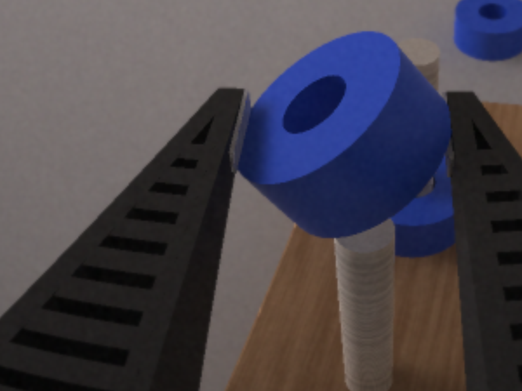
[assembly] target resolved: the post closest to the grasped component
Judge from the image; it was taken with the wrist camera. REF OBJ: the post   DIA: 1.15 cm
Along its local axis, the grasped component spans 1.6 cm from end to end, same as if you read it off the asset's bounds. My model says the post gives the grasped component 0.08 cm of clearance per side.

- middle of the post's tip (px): x=364, y=229
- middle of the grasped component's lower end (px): x=368, y=159
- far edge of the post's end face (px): x=363, y=207
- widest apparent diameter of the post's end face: 61 px
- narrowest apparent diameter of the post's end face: 45 px
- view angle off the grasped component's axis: 56°
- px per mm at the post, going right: 5.3
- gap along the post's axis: 19.2 mm
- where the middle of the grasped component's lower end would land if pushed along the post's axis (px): x=369, y=226
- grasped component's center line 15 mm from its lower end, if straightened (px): x=367, y=97

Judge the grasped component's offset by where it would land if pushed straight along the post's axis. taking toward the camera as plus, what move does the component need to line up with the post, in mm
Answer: +0.7 mm

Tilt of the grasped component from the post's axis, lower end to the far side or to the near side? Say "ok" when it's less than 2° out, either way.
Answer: near side

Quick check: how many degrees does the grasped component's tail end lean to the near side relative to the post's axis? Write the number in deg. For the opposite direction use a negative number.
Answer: -3

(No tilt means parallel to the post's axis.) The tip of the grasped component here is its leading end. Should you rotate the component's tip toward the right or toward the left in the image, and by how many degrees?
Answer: Toward the left, 34°

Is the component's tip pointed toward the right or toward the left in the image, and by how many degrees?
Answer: Toward the right, 34°
